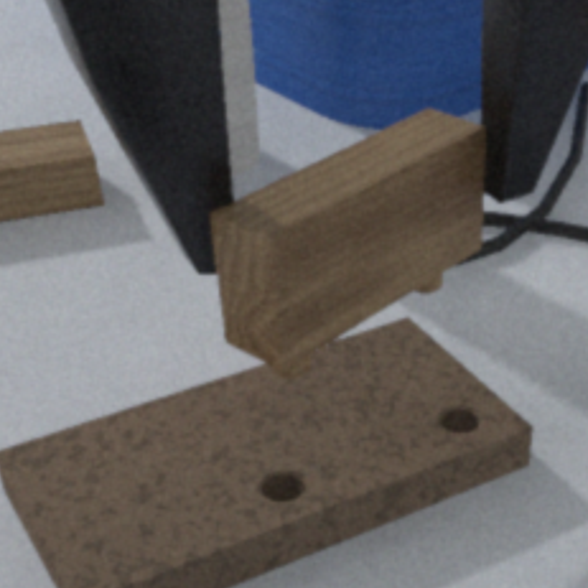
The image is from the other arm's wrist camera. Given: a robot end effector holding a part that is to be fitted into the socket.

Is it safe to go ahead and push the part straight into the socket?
No. Roll the part 19° clockwise, as seen from its top. Shift the part 2 mm to the right and 20 mm toward the viewer. Then push it straight in.
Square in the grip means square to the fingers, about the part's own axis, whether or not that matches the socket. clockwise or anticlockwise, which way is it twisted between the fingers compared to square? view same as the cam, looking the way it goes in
anticlockwise
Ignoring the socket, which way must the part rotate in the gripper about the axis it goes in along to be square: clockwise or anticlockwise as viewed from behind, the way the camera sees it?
clockwise
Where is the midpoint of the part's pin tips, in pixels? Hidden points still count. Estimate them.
(362, 325)
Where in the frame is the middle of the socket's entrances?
(374, 451)
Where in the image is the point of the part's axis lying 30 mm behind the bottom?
(358, 188)
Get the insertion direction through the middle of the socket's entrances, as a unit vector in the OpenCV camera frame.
[-0.01, 0.74, 0.67]
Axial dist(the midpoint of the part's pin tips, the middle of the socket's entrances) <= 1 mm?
no
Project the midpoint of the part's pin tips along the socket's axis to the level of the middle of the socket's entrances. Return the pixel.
(363, 392)
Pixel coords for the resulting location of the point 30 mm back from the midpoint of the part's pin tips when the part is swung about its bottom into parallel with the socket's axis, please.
(358, 189)
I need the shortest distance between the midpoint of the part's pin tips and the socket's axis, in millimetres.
20 mm
